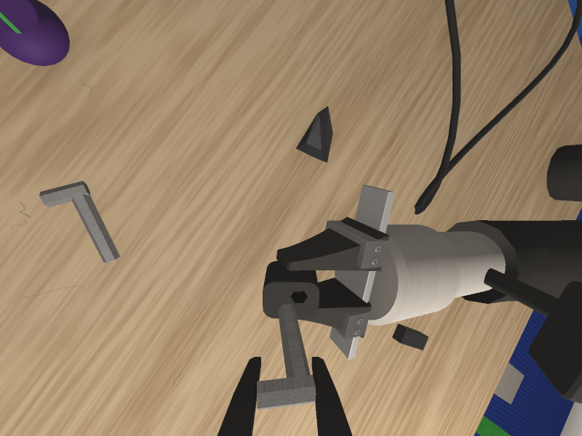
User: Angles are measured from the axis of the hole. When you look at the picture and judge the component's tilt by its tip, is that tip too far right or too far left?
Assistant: The tip is too far left.
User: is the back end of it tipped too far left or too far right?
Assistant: right
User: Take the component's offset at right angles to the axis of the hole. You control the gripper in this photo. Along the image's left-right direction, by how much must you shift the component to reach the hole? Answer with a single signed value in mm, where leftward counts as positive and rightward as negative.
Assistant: -6.4 mm
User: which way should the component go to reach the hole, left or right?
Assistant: right
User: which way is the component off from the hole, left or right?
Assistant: left
